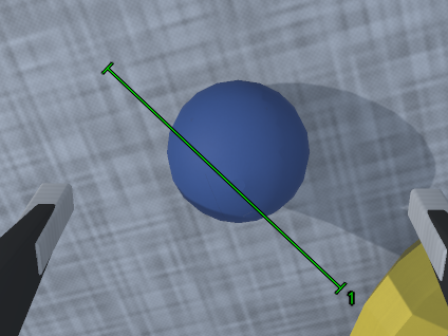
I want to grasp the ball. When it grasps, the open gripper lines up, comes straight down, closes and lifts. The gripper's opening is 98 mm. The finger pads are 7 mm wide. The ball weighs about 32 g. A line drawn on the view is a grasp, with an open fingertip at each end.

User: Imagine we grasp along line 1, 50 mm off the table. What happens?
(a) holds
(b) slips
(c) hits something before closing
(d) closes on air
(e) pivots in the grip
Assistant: d
